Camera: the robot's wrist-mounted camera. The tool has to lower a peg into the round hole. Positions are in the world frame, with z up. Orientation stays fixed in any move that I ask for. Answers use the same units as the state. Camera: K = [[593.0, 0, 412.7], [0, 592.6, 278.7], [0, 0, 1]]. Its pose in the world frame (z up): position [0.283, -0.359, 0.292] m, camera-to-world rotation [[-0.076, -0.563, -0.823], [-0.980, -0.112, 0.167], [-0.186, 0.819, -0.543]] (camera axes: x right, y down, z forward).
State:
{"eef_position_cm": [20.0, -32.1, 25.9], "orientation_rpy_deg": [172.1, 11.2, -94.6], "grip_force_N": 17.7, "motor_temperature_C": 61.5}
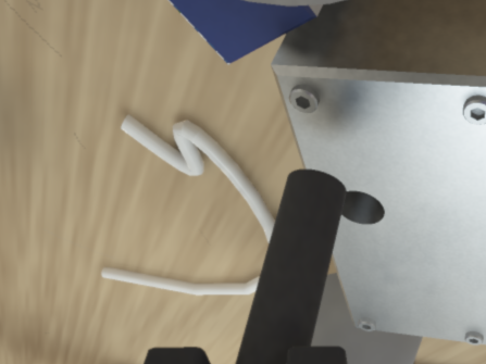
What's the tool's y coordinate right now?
-32.1 cm
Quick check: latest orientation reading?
[172.1, 11.2, -94.6]
